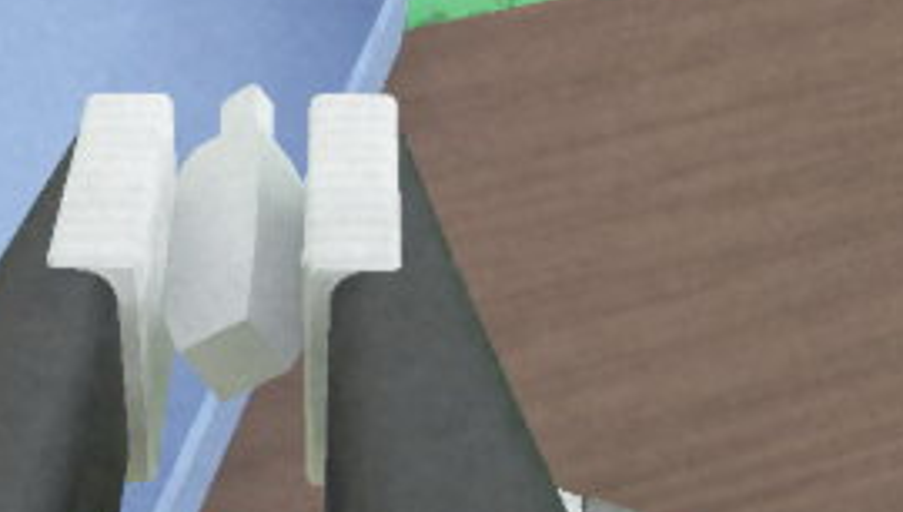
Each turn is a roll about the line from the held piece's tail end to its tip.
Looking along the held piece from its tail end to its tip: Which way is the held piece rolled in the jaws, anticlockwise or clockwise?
Anticlockwise
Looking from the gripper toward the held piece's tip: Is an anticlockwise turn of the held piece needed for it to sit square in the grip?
No
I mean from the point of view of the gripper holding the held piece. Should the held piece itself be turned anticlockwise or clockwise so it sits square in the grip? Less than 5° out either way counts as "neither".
Clockwise
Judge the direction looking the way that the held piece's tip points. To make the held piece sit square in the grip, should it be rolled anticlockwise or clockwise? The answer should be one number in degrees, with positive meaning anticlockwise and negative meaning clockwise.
-31
